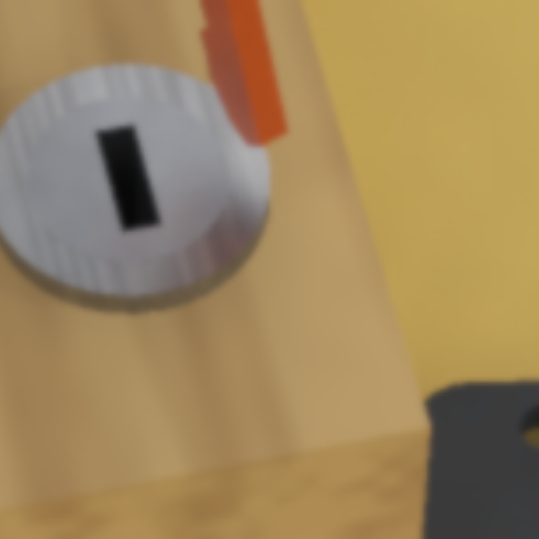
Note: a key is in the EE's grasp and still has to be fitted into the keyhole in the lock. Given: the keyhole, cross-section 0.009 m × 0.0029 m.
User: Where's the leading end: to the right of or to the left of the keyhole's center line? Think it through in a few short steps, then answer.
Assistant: Leading end at (252, 126), keyhole at (128, 178)
Gap along the axis ≈ 5.5 mm
Pushed straight in, it lands at (251, 173)
Its miss has a component of 123.3 px to the right
Scale that way ≈ 14.11 px/mm
Offset = 123.3 / 14.11 = 8.7 mm
So: right
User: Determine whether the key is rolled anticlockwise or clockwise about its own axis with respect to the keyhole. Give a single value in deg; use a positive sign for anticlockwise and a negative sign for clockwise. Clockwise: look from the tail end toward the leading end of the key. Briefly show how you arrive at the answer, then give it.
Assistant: Across its leading end, its midline runs from (238, 133) to (266, 118)
Matched to the keyhole, that would run from (236, 130) to (267, 122)
So it's rolled about 15° anticlockwise
So: 15
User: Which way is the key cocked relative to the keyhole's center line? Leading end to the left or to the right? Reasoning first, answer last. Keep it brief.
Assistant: Leading end at (252, 126)
10 mm back along its center line: (230, 36)
If it were straight, that would be at (253, 36)
The difference has a component of 22.4 px to the left
At about 14.75 px/mm, that's 22.4 / 14.75 = 1.5 mm
Its tail end leans asin(1.5 / 10) = 9° that way, so its leading end points to the right
So: right
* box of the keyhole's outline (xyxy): [94, 124, 162, 232]
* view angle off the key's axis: 38°
